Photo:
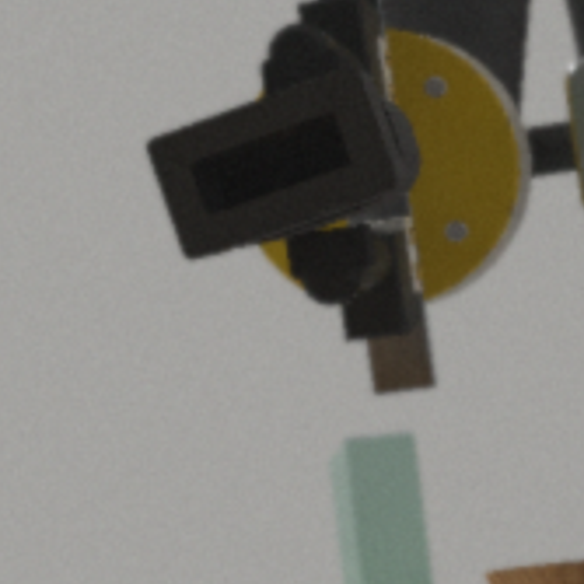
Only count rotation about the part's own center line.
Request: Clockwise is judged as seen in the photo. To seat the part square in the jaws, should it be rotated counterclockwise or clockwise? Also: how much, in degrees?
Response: clockwise, 11.2°
